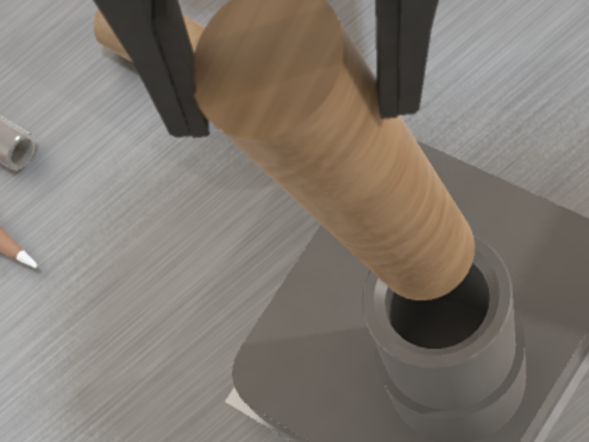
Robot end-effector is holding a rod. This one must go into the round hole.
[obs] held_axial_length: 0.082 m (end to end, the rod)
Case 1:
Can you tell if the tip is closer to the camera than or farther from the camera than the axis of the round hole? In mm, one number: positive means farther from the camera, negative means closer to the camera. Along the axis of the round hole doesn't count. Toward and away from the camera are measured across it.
4.2
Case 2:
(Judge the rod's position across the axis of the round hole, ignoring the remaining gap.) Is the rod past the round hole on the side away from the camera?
Yes
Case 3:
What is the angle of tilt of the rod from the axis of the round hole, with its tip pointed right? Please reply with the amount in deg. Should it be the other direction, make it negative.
9
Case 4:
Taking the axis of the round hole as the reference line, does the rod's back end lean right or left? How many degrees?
Left, 9 deg
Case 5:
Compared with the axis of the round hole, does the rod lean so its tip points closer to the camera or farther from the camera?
Farther
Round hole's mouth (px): [435, 296]
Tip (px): [424, 251]
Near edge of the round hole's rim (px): [447, 343]
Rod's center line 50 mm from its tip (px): [346, 157]
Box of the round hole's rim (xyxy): [383, 247, 488, 345]
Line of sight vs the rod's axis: 21 deg
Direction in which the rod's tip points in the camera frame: [0.35, 0.14, 0.92]
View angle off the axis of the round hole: 22 deg
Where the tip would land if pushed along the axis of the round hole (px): [431, 277]
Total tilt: 11 deg
